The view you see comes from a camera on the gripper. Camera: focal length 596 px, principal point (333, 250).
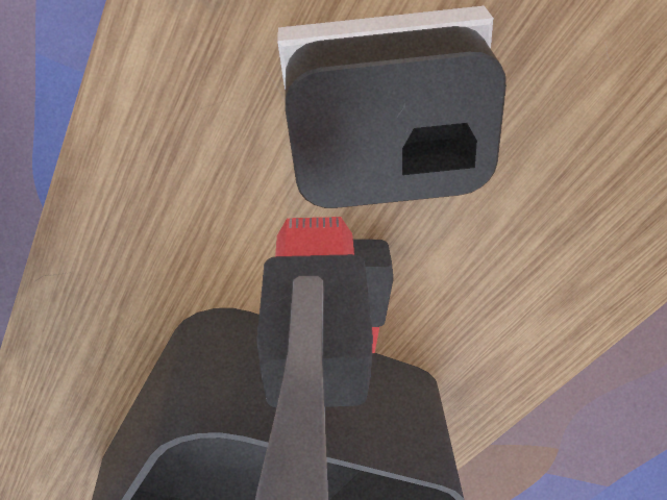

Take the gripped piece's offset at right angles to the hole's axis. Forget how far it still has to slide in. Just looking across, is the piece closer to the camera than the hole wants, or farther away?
farther away
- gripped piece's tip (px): (314, 238)

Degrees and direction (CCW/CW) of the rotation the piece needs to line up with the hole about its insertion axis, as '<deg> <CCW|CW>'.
4 CCW
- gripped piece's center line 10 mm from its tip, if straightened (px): (316, 267)
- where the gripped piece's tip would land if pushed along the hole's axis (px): (312, 195)
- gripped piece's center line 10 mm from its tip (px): (315, 266)

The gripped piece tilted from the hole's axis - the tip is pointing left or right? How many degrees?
1 degree right
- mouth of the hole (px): (439, 149)
